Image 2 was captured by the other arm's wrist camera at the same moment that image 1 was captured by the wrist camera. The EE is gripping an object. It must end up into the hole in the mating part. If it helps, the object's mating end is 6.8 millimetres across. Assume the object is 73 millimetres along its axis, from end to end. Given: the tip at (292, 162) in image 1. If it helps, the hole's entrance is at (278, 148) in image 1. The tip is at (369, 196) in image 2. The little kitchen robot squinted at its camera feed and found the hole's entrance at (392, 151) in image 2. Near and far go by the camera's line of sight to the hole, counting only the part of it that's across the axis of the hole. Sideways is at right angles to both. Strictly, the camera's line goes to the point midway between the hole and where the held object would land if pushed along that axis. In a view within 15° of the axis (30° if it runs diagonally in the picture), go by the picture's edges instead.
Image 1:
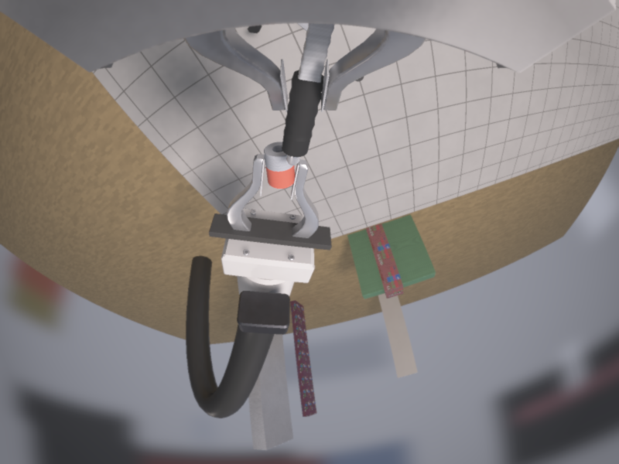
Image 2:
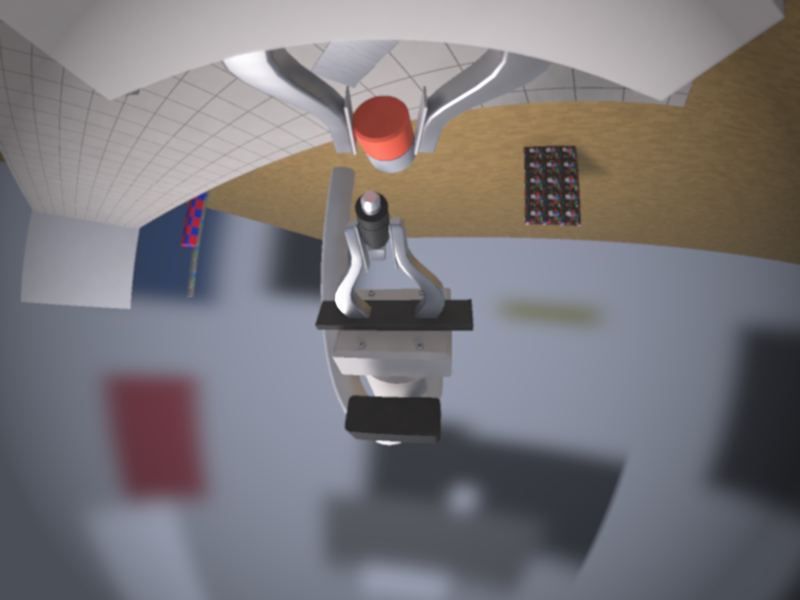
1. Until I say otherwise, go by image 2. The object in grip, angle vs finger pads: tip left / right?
right
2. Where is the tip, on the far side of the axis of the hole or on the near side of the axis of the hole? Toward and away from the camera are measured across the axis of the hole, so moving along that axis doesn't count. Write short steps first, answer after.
Image 2: tip at (369, 196), hole at (392, 151)
Image 1: tip at (292, 162), hole at (278, 148)
Let g be the gap along the axis, d the offset away from image 2's camera, and s the offset to the right in image 2
s ≈ -14.9 mm
In image 2 it looks 12.4 mm out along the axis: 0.48 g - 0.87 d - 0.12 s = 12.4
In image 1 it looks -7.7 mm out along the axis: 0.86 g + 0.43 d + 0.28 s = -7.7
Solving: g = 1.6 mm, d = -11.3 mm
Answer: near side
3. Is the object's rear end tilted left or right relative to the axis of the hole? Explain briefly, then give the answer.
Tip at (369, 196)
50 mm back along its center line: (376, 238)
If it were straight, that would be at (393, 227)
The difference has a component of 19.4 px left
At about 1.97 px/mm, that's 19.4 / 1.97 = 9.8 mm
Its rear end leans asin(9.8 / 50) = 11° that way, so its tip points right
Answer: left
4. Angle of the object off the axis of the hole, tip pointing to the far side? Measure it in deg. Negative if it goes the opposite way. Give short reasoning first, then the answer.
Tip at (369, 196)
50 mm back along its center line: (376, 238)
If it were straight, that would be at (393, 227)
The difference has a component of 2.3 px to the near side
At about 1.89 px/mm, that's 2.3 / 1.89 = 1.2 mm
Its rear end leans asin(1.2 / 50) = 1° that way, so its tip points to the far side
Answer: 1
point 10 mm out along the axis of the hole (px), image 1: (277, 133)
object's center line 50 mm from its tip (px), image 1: (310, 70)
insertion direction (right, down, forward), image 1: [-0.01, 0.63, 0.78]
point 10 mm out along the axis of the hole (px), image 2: (397, 162)
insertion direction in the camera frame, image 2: [-0.14, 0.01, -0.99]
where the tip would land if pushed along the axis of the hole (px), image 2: (368, 195)
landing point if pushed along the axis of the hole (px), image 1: (292, 164)
